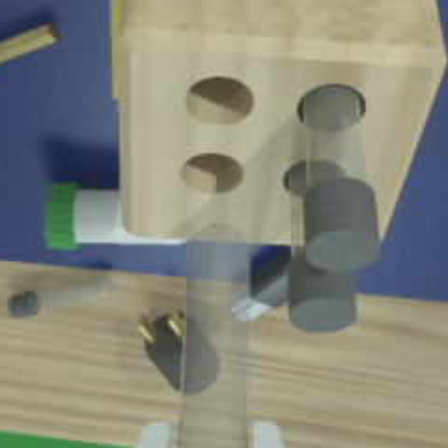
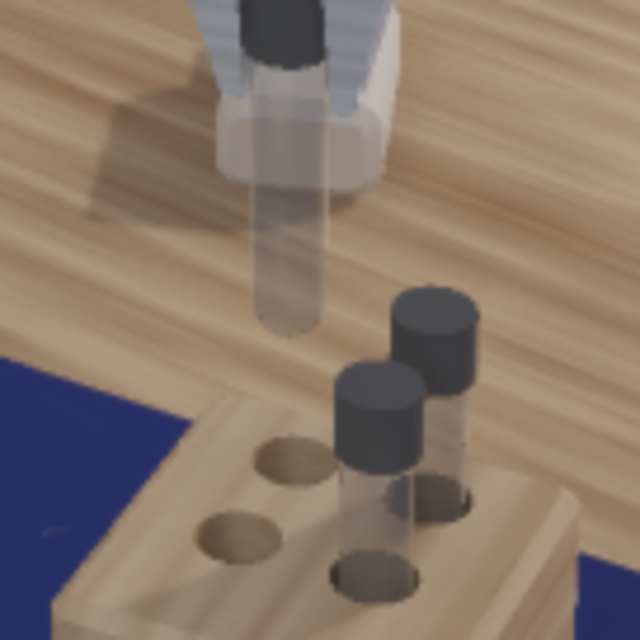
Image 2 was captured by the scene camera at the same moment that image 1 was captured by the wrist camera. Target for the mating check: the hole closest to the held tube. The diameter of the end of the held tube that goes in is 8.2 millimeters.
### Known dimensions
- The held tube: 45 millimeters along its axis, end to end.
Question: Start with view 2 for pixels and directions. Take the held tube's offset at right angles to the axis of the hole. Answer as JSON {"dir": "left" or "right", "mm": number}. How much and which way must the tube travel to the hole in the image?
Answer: {"dir": "right", "mm": 1.0}
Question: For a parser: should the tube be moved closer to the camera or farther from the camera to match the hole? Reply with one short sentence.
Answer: It should be moved farther from the camera.
